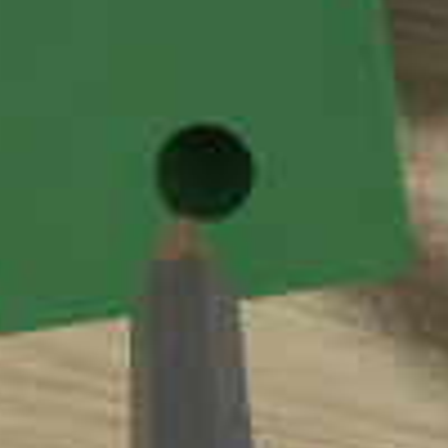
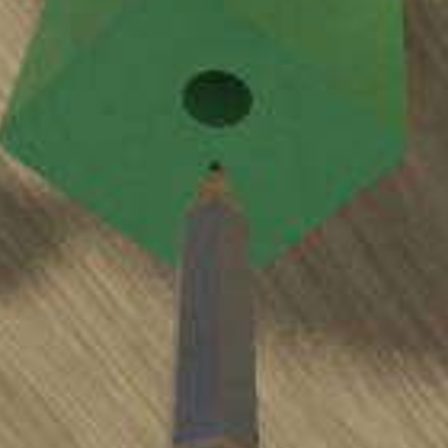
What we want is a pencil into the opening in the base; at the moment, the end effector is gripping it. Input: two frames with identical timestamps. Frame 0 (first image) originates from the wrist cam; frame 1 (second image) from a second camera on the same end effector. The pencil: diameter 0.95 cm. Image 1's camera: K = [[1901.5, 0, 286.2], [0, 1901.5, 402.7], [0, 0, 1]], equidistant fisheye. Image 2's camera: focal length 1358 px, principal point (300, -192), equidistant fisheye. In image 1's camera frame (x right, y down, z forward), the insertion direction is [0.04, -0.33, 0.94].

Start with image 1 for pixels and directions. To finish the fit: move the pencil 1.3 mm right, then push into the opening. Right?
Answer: No. Swing the pencil's rear end 6.4° left and 11.5° toward the top of the picture, pivoting on its leading end. Then make that move, and push it straight in.
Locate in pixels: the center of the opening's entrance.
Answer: (204, 173)
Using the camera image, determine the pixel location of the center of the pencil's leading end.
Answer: (179, 206)
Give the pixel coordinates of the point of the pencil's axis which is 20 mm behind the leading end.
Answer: (183, 304)
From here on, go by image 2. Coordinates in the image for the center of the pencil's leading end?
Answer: (215, 163)
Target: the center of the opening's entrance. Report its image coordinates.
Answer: (216, 99)
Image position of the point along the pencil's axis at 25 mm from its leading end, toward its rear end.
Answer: (213, 255)
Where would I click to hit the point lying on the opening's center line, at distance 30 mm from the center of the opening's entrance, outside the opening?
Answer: (196, 236)
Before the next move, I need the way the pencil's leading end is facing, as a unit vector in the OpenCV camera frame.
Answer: [-0.05, -0.20, 0.98]
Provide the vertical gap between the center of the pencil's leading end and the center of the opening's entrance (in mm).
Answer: 13.9 mm
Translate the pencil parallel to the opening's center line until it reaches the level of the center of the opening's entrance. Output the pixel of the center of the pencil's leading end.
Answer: (223, 104)
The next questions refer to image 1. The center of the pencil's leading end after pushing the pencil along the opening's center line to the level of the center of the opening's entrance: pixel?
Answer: (192, 175)
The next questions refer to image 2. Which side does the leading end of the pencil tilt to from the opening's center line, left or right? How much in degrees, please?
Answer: left, 3.1°
